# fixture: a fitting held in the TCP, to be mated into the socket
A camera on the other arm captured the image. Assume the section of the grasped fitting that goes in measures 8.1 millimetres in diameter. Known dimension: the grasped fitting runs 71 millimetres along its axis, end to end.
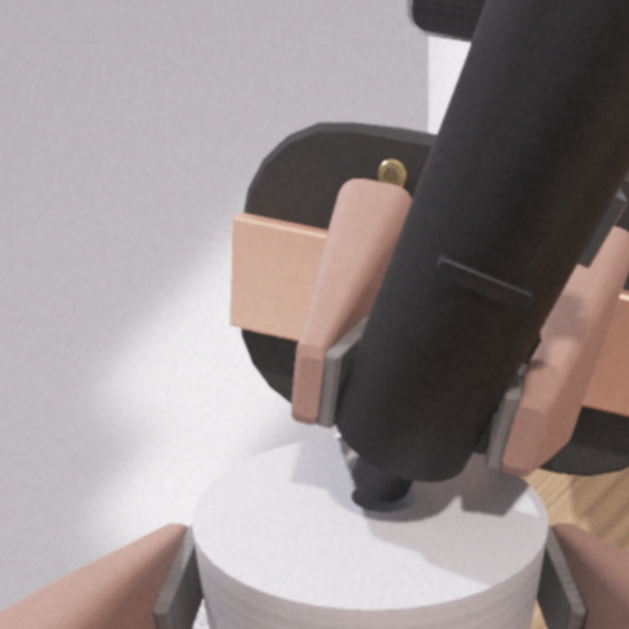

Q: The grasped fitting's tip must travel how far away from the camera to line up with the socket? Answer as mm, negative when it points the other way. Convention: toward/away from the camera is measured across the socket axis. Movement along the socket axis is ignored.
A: 2.3
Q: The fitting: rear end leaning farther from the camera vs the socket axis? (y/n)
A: No
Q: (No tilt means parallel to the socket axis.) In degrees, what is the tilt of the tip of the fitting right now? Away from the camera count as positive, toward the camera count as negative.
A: +14°
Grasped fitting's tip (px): [379, 482]
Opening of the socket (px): [383, 496]
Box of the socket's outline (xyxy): [351, 481, 416, 512]
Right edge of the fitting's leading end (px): [406, 489]
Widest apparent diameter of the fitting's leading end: 57 px
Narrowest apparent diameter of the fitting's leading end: 35 px
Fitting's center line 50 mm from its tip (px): [577, 51]
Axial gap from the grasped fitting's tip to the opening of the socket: 3.3 mm
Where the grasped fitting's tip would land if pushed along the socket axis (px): [379, 503]
